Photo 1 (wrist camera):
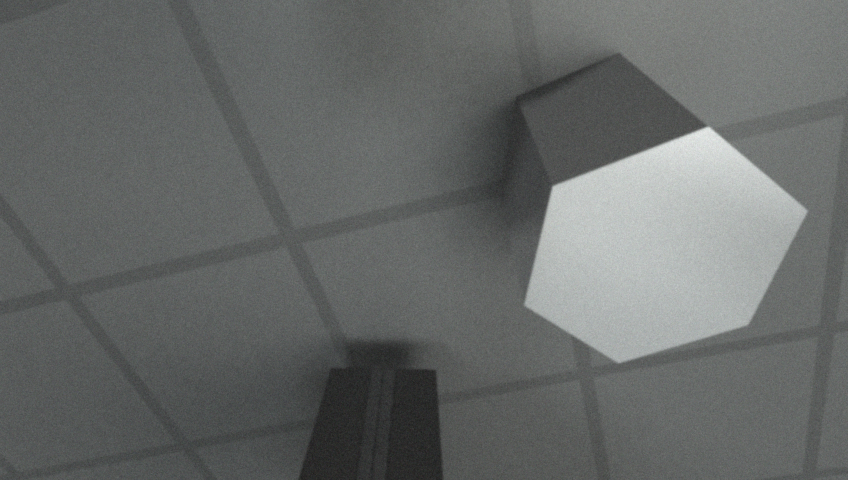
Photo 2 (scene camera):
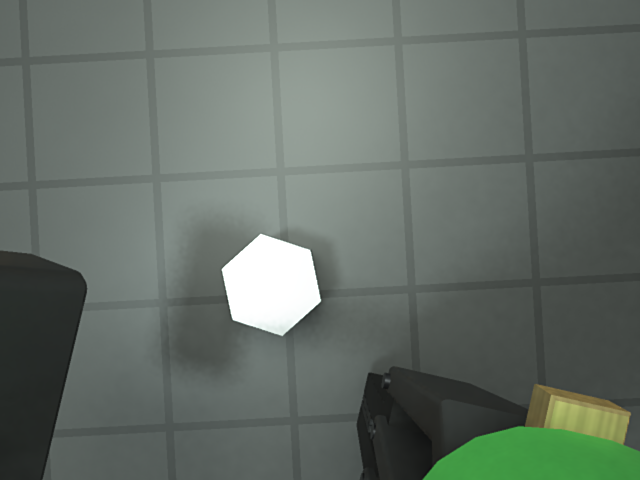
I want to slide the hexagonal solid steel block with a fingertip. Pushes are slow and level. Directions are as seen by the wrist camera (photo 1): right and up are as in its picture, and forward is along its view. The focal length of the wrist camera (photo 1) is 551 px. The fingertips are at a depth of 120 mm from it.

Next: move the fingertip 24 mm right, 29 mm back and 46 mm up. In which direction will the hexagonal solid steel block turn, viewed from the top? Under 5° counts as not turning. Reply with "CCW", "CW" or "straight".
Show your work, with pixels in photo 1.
The push goes from [385, 404] to [514, 180].
In photo 1, it goes mostly up.
The center of mass is at [618, 197]. Projected to the push's height, it's at [608, 180].
The push's line passes left of the center of mass.
Pushing up, left of the center of mass, turns it clockwise.
Answer: CW

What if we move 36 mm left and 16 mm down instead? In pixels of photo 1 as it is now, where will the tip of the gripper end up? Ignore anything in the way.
[222, 476]
